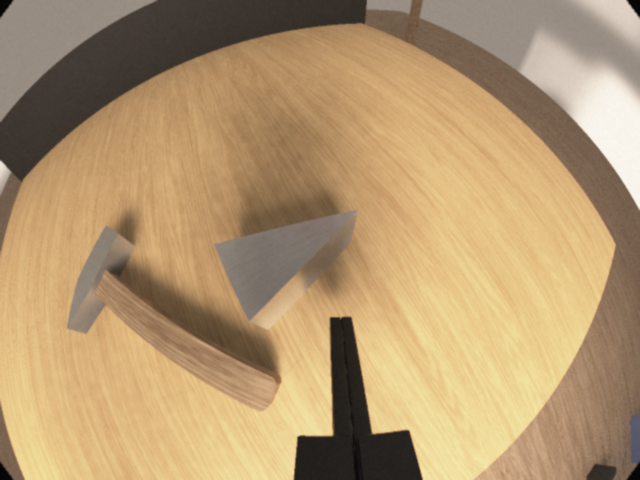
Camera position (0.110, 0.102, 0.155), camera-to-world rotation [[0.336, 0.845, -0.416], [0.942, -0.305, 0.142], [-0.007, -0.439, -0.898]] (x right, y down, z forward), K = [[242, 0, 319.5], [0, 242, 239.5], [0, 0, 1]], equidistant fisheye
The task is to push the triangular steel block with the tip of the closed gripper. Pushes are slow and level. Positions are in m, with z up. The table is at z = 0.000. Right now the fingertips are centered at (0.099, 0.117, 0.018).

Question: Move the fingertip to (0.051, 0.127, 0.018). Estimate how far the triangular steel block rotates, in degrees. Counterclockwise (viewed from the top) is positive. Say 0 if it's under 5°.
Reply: 18
